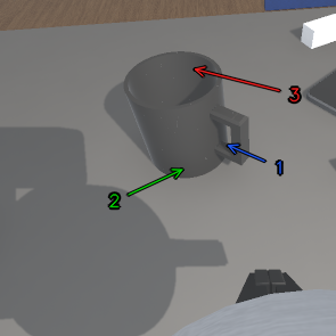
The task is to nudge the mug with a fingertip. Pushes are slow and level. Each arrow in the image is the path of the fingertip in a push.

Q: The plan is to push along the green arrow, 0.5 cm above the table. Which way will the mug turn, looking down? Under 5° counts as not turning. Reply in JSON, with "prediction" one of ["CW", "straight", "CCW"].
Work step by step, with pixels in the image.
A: The push goes from (128, 194) to (181, 169).
In the image, it goes mostly right.
The center of mass is at (188, 124). Projected to the push's height, it's at (193, 146).
The push's line passes below the center of mass.
Pushing right, below the center of mass, turns it counterclockwise.
Answer: {"prediction": "CCW"}
